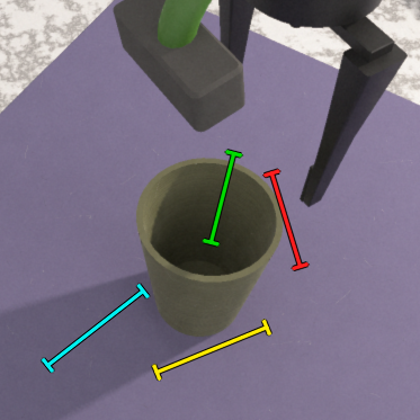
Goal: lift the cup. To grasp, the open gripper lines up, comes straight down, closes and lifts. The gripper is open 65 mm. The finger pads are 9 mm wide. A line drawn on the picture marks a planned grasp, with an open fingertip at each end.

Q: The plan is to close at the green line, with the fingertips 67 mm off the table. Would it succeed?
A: Yes
